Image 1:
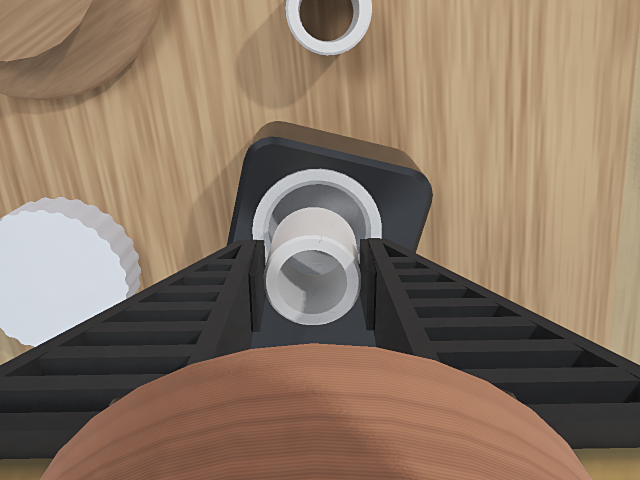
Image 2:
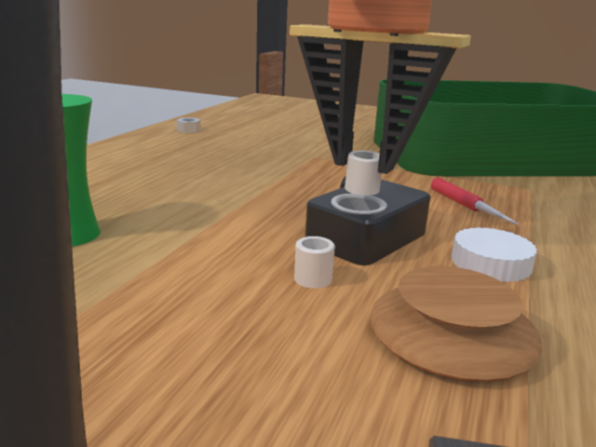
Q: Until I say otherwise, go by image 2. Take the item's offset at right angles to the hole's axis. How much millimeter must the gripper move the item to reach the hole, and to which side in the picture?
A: 1.2 mm to the left
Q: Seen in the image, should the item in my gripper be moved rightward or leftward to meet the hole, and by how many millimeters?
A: Leftward, 1.2 mm
